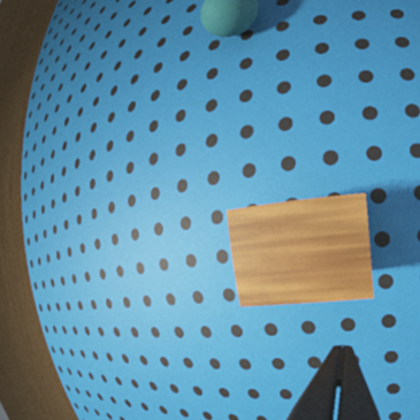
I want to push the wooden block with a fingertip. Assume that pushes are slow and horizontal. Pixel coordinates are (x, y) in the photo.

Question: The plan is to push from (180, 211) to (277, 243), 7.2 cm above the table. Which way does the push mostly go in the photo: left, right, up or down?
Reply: right

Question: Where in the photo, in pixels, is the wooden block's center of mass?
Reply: (310, 245)

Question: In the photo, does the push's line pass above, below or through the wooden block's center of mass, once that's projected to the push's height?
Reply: Through it

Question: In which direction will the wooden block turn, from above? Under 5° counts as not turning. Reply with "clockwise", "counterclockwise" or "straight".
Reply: straight
